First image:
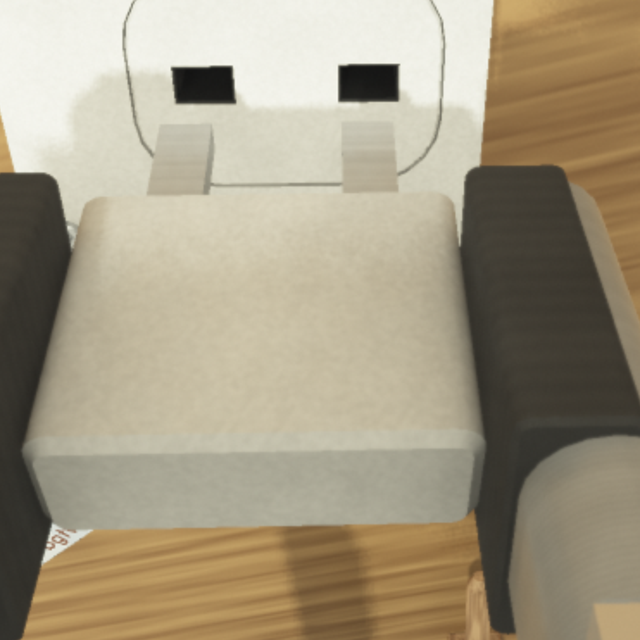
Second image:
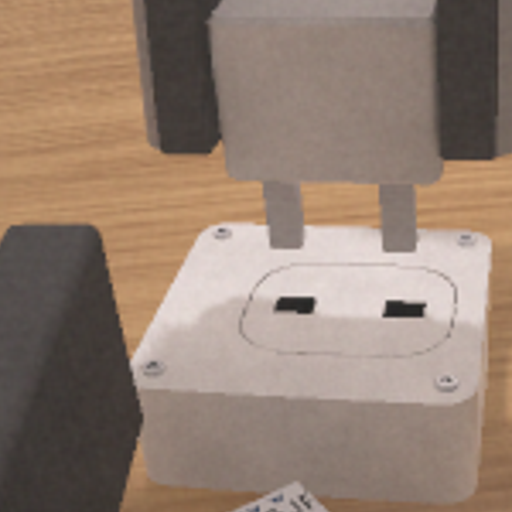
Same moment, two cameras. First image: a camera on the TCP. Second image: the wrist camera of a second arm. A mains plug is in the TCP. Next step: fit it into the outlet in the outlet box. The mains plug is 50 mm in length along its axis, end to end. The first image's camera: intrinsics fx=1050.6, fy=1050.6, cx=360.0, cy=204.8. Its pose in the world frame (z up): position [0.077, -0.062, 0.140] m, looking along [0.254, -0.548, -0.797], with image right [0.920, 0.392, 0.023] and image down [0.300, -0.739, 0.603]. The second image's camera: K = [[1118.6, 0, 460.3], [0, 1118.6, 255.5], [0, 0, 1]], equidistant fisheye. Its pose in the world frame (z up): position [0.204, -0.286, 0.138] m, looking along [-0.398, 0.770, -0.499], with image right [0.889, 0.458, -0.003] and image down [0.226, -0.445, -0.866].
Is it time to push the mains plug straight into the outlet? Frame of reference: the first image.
No. Tilt the mains plug's rear end 5 degrees toward the viewer, pivoting on its tip. Shift the mains plug 1 mm to the right and 1 mm away from the viewer. Then push it straight in.

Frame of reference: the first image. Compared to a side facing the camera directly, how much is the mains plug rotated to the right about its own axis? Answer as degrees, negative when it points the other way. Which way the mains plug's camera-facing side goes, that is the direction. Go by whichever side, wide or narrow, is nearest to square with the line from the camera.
-5

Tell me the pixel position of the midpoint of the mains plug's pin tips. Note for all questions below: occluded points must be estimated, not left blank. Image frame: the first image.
(277, 133)

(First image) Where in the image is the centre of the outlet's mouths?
(286, 84)

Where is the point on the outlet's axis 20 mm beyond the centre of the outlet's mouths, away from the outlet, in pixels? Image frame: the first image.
(280, 170)

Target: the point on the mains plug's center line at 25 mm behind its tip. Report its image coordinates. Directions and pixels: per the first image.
(269, 280)

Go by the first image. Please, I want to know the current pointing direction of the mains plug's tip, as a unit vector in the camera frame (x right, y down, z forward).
[-0.02, -0.67, 0.74]

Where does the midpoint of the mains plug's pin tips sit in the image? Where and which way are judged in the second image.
(343, 246)

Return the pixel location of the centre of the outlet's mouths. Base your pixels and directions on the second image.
(349, 307)

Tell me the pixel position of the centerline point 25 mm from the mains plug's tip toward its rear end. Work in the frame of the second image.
(334, 132)

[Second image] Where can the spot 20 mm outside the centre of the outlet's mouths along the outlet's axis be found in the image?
(344, 218)

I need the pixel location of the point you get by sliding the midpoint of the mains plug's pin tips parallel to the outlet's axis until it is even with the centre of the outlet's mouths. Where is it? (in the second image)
(347, 304)

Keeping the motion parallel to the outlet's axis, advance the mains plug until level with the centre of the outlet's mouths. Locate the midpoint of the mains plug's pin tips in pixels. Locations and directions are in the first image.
(281, 78)

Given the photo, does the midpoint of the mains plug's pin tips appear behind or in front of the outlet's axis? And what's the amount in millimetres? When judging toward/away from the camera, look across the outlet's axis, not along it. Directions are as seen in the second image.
1 mm behind

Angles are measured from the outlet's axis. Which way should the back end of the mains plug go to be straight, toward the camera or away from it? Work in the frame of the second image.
Away from the camera, by 5°.

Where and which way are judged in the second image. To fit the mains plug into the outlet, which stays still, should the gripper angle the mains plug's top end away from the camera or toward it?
Angle the top end 5 degrees away from the camera.
